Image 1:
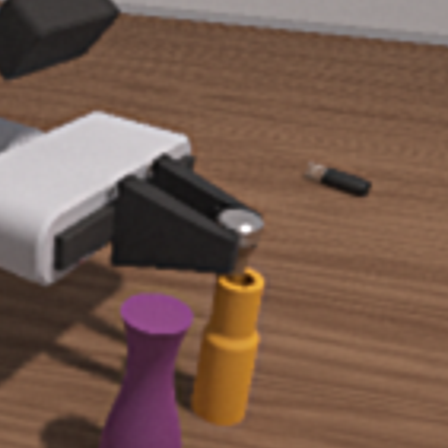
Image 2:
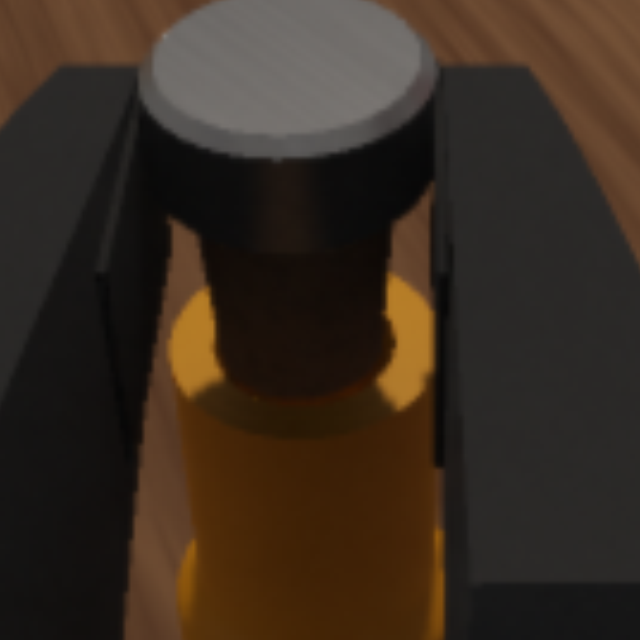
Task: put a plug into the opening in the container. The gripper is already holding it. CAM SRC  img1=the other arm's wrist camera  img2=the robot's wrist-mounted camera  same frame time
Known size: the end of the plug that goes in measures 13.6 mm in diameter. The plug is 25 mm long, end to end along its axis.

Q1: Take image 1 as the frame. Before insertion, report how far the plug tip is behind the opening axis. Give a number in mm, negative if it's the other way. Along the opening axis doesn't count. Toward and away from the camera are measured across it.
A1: 1.2

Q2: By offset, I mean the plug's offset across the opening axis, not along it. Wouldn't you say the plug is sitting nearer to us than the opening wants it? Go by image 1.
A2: No

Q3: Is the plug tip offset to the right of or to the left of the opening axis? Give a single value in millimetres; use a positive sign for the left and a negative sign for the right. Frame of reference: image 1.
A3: 3.8

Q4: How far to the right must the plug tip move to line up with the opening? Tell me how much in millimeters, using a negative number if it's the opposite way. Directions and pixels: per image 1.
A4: 3.8
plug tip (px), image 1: (232, 268)
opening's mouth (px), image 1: (240, 278)
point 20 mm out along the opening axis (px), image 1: (246, 238)
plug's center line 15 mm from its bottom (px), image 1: (237, 238)
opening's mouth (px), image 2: (304, 341)
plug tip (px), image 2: (301, 341)
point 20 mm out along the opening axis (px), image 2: (293, 127)
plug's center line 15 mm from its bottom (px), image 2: (292, 177)
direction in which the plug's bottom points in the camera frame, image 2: [0.00, 0.78, 0.62]
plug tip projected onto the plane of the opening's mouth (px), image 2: (303, 378)
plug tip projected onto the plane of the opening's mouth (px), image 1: (231, 275)
